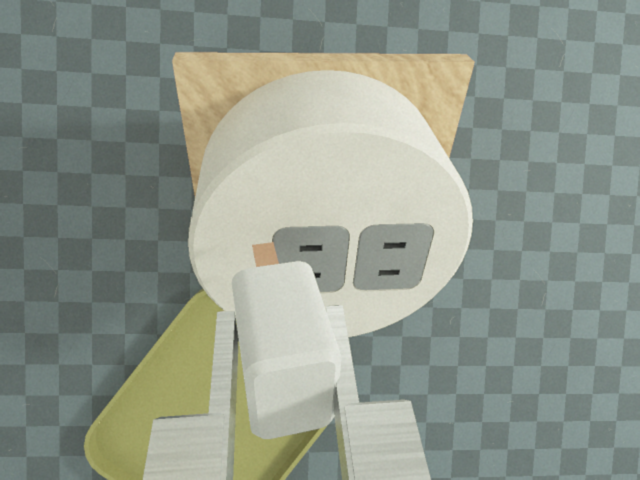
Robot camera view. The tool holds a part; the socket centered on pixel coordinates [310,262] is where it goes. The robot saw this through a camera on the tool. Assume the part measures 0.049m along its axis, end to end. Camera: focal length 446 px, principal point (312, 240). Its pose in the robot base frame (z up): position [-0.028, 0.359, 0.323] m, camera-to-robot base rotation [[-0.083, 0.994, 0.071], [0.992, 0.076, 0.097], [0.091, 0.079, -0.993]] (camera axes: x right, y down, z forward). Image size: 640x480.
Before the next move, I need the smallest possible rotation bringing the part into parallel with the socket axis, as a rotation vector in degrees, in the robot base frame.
[6, 2, -5]
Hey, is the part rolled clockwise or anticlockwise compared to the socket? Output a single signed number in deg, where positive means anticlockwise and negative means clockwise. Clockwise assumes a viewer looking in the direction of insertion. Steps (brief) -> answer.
Across its tip, its midline runs from (253, 261) to (273, 258)
Matched to the socket, that would run from (253, 261) to (273, 259)
So it's rolled about 1° anticlockwise
Final answer: 1
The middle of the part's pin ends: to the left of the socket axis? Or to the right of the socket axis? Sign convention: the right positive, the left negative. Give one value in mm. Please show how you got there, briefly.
Tip at (263, 260), socket at (310, 262)
Gap along the axis ≈ 7.4 mm
Pushed straight in, it lands at (263, 244)
Its miss has a component of 45.6 px to the left
Scale that way ≈ 3.05 px/mm
Offset = 45.6 / 3.05 = 15.0 mm
Final answer: -15.0
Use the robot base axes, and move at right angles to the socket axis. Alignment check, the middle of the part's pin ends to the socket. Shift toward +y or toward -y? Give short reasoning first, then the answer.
Move to the right ≈ 15.0 mm, along [-0.14, 0.99, 0.03]
Move further from the camera ≈ 9.3 mm, along [0.80, 0.13, -0.59]
y: 15.0 × 0.99 + 9.3 × 0.13 = 16.1 mm
Final answer: +y
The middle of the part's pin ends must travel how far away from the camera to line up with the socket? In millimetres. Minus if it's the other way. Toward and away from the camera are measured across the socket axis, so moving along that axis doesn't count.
9.3
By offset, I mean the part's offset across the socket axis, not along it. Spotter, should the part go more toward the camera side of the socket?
No
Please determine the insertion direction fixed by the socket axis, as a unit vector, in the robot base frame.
[-0.59, -0.06, -0.81]
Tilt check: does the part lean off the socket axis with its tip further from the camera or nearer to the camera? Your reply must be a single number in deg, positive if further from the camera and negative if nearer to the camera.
1
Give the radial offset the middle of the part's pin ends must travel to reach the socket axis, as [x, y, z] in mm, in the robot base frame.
[5.3, 16.0, -5.1]
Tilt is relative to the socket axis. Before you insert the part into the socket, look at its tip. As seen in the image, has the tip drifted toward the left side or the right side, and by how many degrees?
The left side, 8 degrees
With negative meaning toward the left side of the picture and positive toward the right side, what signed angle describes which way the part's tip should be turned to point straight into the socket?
+8°
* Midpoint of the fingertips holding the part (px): (281, 319)
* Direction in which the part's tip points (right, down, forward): [-0.23, -0.62, 0.75]
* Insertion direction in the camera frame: [-0.09, -0.65, 0.75]
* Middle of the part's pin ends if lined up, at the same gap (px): (312, 278)
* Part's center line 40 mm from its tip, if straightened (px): (264, 374)
